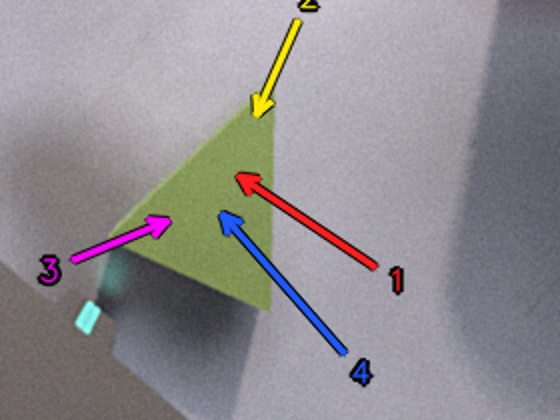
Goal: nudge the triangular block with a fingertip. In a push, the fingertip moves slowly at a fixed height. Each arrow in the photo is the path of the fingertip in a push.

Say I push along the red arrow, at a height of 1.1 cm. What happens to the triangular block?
It slides, and turns counterclockwise by about 30° (seen from above).
